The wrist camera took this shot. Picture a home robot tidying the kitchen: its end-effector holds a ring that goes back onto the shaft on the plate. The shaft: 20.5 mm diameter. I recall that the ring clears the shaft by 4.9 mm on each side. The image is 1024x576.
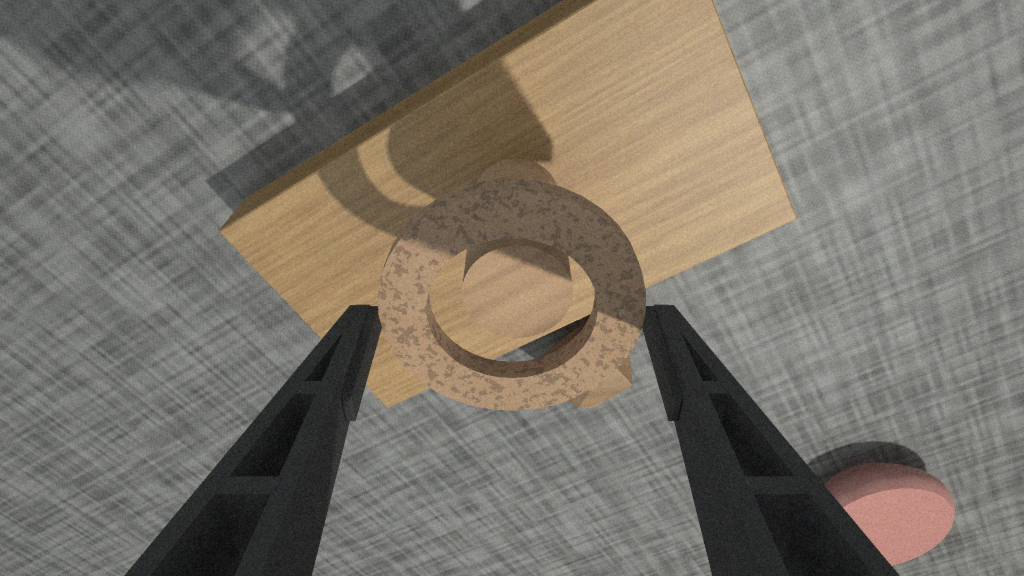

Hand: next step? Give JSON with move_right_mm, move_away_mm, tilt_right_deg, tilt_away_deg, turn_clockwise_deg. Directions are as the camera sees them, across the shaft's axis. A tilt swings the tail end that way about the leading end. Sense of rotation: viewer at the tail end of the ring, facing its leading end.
{"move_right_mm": 1.0, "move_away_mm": -0.1, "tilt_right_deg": 0, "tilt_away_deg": 0, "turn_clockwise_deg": 0}
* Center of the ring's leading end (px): (511, 297)
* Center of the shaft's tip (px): (517, 293)
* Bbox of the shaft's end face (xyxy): [462, 245, 572, 337]
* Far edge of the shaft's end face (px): (517, 337)
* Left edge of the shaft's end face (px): (462, 294)
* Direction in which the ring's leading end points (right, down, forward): [0.00, -0.55, 0.84]
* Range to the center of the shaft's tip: 11.8 cm
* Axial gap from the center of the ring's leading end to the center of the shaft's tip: 1 mm
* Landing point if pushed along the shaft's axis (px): (511, 294)
